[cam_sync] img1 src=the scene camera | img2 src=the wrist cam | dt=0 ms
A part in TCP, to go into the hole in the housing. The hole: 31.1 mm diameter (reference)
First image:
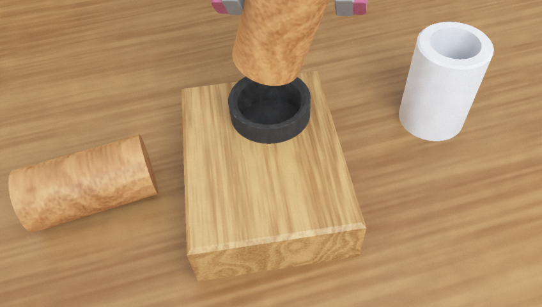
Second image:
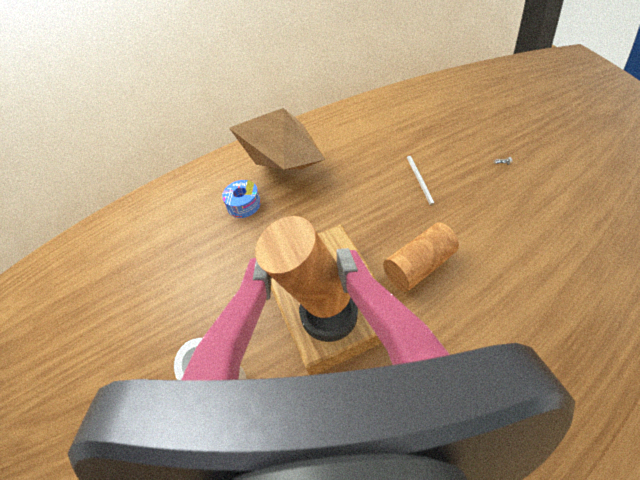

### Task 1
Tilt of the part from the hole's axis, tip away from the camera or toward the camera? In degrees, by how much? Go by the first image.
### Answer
Away, 3°
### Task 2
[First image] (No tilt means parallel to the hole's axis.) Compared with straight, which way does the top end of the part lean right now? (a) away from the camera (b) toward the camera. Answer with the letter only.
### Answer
b
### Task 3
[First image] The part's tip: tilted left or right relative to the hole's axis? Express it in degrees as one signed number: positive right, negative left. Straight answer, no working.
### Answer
-16
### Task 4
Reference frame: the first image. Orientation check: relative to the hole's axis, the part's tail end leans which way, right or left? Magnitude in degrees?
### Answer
Right, 16°
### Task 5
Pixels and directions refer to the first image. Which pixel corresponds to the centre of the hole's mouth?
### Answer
(269, 97)
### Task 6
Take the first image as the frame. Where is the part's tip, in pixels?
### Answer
(266, 59)
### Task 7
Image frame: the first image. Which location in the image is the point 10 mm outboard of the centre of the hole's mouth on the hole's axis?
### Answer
(268, 81)
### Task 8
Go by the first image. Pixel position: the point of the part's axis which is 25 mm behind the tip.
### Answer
(281, 13)
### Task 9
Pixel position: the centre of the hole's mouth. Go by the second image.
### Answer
(328, 308)
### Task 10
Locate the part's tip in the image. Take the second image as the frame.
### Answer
(326, 293)
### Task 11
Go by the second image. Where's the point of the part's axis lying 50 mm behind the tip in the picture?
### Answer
(292, 253)
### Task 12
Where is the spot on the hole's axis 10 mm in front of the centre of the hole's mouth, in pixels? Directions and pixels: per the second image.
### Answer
(327, 302)
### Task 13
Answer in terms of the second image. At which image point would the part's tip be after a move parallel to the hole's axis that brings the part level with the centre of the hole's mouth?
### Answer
(328, 309)
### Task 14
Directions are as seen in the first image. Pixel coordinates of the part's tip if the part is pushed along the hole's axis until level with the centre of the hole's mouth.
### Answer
(269, 97)
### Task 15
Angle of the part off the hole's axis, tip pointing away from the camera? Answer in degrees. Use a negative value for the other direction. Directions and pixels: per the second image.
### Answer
1
